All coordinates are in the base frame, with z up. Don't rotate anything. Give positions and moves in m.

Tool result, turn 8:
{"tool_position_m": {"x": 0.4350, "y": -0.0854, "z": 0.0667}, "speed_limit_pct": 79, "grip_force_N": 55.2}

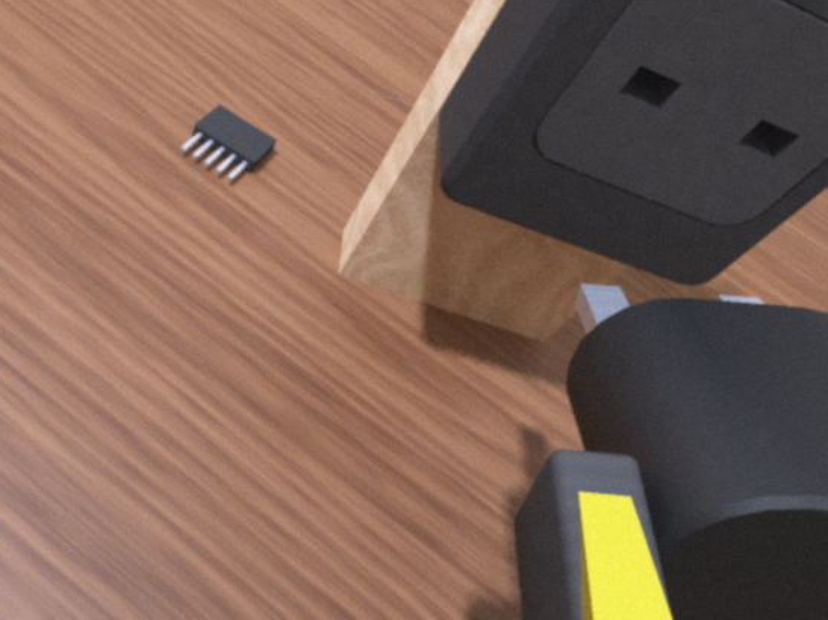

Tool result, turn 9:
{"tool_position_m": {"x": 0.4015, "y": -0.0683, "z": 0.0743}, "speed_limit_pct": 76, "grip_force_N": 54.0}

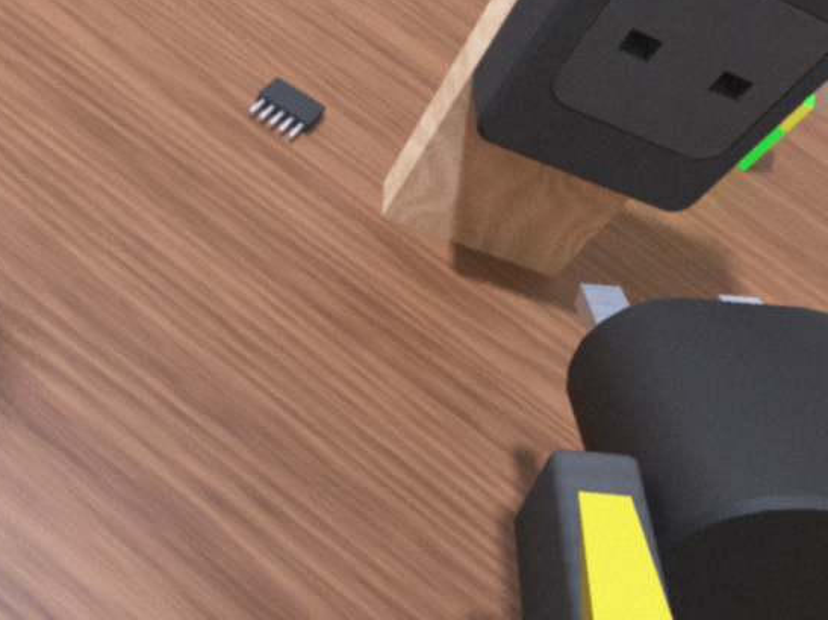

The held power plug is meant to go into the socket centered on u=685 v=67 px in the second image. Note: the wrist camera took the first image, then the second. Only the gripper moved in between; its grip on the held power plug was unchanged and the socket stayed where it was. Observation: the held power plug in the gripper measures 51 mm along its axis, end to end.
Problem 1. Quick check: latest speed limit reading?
76%

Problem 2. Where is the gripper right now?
{"x": 0.4015, "y": -0.0683, "z": 0.0743}

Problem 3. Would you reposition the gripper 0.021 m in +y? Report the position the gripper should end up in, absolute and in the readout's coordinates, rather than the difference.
{"x": 0.4015, "y": -0.0473, "z": 0.0743}

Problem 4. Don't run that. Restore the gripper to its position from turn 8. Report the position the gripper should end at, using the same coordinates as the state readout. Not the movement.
{"x": 0.4350, "y": -0.0854, "z": 0.0667}
